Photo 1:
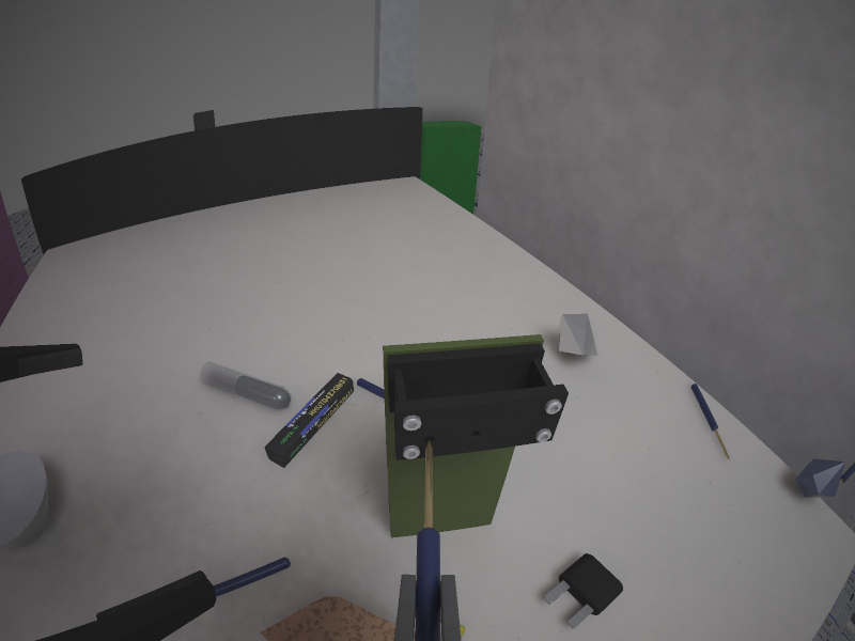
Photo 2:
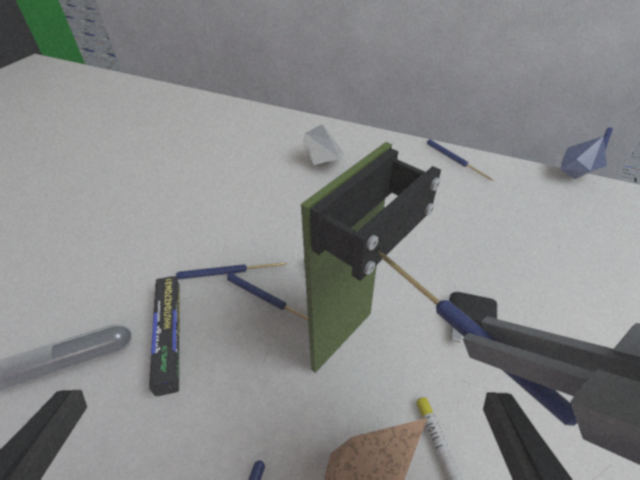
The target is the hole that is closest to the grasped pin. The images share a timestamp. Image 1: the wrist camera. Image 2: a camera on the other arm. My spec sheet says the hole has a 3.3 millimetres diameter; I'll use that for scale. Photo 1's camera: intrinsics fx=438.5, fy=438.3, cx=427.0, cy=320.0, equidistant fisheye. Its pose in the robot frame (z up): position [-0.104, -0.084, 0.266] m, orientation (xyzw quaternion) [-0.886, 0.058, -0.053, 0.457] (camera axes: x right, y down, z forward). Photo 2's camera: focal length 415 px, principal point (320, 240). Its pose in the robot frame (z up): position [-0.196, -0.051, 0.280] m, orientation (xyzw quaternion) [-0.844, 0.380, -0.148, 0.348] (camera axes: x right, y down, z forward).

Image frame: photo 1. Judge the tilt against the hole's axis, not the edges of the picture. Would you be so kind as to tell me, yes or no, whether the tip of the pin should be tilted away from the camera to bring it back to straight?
Yes

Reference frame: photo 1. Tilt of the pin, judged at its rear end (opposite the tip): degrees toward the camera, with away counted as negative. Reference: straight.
-2°

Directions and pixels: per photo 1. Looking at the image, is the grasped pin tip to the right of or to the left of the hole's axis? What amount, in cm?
Left, 0.01 cm

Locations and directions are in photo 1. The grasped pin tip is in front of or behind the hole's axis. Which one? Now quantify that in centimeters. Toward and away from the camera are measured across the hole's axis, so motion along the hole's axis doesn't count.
Behind, 0.03 cm

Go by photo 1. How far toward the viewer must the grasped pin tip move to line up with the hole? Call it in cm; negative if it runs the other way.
0.03

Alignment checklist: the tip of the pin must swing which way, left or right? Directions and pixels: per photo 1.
left

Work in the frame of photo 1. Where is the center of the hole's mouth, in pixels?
(429, 439)

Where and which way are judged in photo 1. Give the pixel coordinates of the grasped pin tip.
(429, 440)

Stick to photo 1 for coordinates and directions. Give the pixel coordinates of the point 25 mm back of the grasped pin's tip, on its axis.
(428, 499)

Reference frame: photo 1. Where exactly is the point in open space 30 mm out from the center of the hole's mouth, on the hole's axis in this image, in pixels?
(444, 508)

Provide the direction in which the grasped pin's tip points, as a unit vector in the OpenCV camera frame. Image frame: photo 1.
[0.01, -0.62, 0.78]

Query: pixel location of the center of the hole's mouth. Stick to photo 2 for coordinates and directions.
(377, 250)

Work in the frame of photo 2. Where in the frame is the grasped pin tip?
(377, 251)

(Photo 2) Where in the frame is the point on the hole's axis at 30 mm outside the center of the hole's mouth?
(434, 283)

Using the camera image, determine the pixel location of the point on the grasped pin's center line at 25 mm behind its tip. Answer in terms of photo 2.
(418, 286)

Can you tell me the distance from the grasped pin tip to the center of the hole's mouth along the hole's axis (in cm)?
0.02 cm

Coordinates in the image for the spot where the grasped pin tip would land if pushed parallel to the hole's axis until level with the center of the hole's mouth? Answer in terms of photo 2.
(377, 251)

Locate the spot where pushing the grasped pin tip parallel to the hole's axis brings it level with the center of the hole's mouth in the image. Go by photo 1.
(429, 440)
